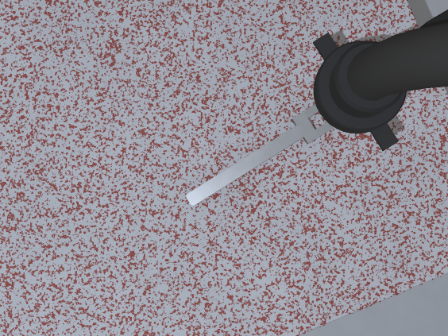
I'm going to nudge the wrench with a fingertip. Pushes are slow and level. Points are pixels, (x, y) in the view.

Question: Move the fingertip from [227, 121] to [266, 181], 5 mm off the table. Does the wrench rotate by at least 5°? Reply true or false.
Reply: true
